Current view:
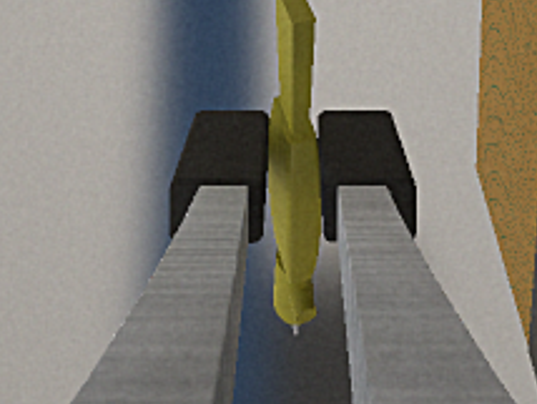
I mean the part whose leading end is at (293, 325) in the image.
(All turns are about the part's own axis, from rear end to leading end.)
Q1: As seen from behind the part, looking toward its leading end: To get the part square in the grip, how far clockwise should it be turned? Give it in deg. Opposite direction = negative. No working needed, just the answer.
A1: 17.5
